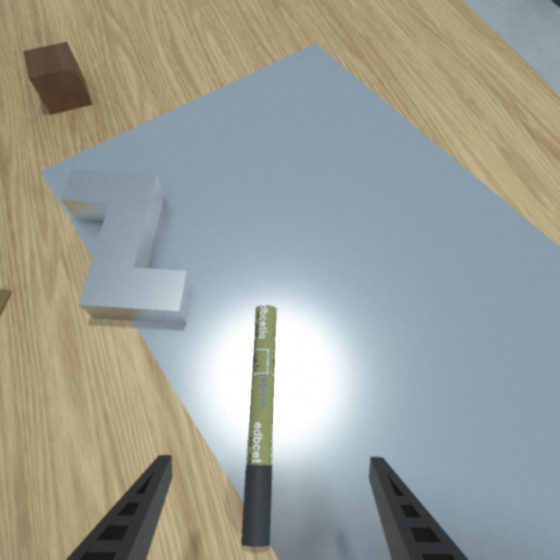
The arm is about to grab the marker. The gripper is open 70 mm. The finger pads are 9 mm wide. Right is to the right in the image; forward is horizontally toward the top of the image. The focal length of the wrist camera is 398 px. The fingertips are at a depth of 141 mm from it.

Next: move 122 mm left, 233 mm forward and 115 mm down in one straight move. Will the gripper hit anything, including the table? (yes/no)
yes

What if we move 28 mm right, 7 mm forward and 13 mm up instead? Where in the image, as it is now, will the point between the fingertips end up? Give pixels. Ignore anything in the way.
(354, 443)

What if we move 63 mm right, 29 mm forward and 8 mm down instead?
(425, 387)
